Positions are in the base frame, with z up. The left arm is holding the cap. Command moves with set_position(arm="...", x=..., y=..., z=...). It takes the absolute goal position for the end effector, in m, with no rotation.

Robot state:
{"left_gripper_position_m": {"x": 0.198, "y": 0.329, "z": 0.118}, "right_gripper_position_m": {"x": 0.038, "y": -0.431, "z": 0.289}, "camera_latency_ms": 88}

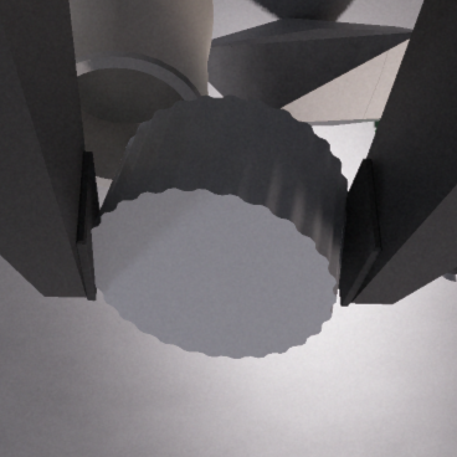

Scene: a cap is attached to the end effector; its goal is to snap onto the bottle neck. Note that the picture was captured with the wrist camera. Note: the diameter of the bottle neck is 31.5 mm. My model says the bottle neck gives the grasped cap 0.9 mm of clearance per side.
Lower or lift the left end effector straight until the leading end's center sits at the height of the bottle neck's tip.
set_position(arm="left", x=0.198, y=0.329, z=0.105)
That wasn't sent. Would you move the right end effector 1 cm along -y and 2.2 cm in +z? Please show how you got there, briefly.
Now at {"x": 0.038, "y": -0.431, "z": 0.289}
Move by {"x": 0.000, "y": -0.010, "z": 0.022}
x: 0.038 + 0.000 = 0.038
y: -0.431 - 0.010 = -0.441
z: 0.289 + 0.022 = 0.311
=> set_position(arm="right", x=0.038, y=-0.441, z=0.311)
